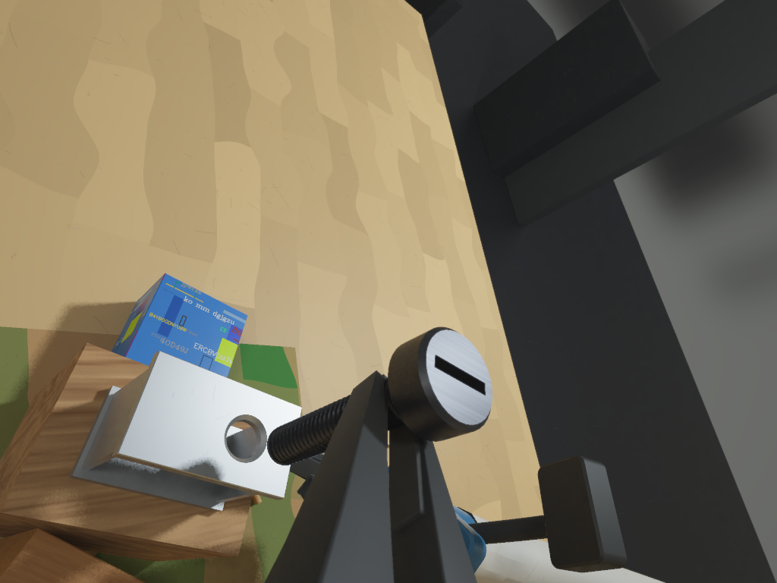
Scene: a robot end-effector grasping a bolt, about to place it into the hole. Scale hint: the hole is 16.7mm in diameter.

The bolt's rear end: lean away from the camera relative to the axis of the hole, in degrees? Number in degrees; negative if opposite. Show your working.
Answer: Tip at (283,445)
50 mm back along its center line: (359,415)
If it were straight, that would be at (364,420)
The difference has a component of 3.7 px nearer to the camera
At about 2.16 px/mm, that's 3.7 / 2.16 = 1.7 mm
Its rear end leans asin(1.7 / 50) = 2° that way, so its tip points further from the camera
So: -2

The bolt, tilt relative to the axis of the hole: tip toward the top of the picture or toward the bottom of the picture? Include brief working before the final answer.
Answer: Tip at (283,445)
50 mm back along its center line: (359,415)
If it were straight, that would be at (364,420)
The difference has a component of 5.8 px toward the top of the picture
At about 3.01 px/mm, that's 5.8 / 3.01 = 1.9 mm
Its rear end leans asin(1.9 / 50) = 2° that way, so its tip points toward the bottom of the picture
So: down

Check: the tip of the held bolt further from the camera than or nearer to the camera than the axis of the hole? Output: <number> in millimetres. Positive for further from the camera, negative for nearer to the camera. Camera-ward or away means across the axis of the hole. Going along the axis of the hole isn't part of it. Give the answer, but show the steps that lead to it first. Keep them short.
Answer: Tip at (283,445), hole at (246,438)
Gap along the axis ≈ 23.5 mm
Pushed straight in, it lands at (253,455)
Its miss has a component of 2.7 px further from the camera
Scale that way ≈ 2.1 px/mm
Offset = 2.7 / 2.1 = 1.3 mm
So: 1.3
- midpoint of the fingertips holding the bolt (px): (388,396)
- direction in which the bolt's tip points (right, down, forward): [-0.65, 0.41, 0.64]
